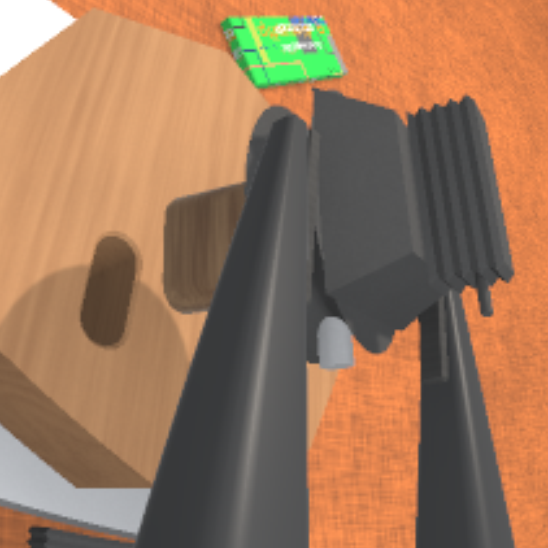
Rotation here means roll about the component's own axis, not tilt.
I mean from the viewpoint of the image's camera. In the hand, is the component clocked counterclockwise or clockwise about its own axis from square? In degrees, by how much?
12 deg counterclockwise
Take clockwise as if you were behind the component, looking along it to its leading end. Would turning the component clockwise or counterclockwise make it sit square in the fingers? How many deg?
12 deg clockwise
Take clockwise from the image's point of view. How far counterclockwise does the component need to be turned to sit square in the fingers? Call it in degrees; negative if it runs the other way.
-12
